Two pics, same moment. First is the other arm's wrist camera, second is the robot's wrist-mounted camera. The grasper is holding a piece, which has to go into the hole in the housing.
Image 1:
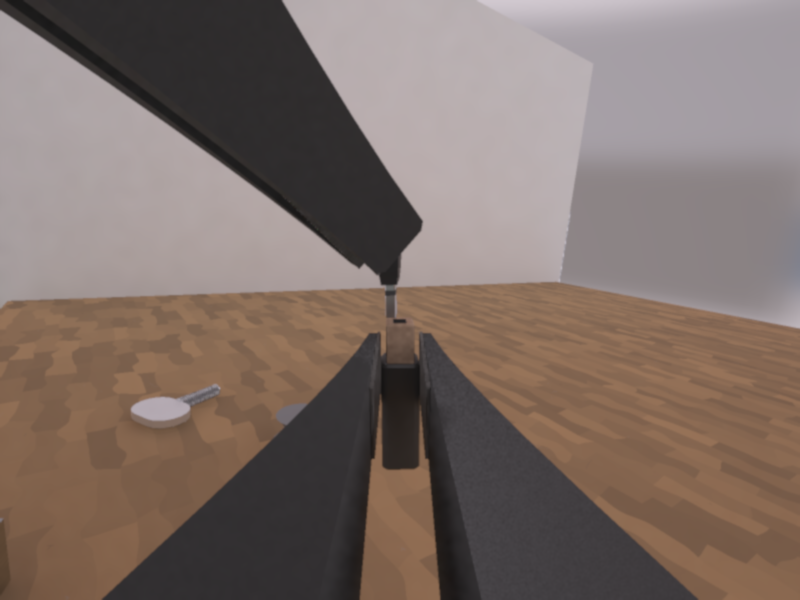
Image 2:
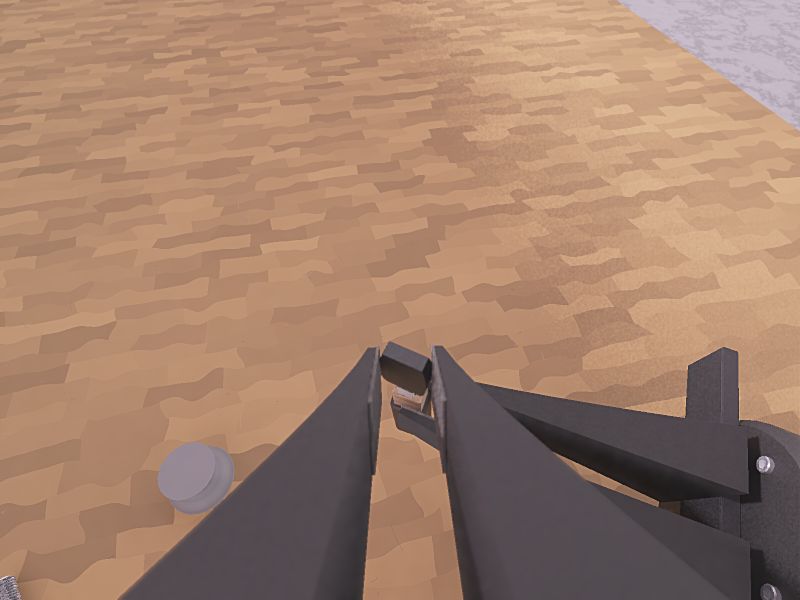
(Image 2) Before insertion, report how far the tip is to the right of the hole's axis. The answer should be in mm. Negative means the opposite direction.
-1.2
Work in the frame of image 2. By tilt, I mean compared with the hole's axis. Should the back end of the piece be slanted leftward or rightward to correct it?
It should be slanted leftward.
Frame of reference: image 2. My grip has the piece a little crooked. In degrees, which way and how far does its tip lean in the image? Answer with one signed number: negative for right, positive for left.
1.9°
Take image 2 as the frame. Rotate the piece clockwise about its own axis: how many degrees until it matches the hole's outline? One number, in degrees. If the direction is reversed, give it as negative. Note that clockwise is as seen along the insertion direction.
-5.1
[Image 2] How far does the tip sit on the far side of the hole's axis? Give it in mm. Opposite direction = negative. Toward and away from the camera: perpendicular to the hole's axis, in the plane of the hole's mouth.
-1.9
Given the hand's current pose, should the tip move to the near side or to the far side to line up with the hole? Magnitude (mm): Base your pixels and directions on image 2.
far side, 1.9 mm
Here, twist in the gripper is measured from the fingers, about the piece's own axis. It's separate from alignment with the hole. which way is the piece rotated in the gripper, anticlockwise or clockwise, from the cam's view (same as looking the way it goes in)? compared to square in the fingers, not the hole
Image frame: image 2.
clockwise
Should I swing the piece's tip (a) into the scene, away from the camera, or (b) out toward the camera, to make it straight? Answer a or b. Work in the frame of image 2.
b
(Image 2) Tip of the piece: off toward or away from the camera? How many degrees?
Away, 2.1°
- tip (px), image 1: (391, 316)
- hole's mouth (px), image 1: (399, 321)
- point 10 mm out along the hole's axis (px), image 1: (399, 285)
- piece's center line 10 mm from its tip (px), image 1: (390, 280)
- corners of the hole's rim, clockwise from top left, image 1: (393, 318), (405, 318), (406, 323), (393, 323)
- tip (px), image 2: (406, 392)
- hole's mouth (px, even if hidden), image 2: (409, 387)
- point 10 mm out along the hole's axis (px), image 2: (408, 376)
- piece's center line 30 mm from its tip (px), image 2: (405, 357)
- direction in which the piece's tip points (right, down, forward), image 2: [0.02, 0.50, 0.87]
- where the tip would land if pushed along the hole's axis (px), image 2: (406, 393)
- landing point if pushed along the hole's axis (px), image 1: (391, 320)
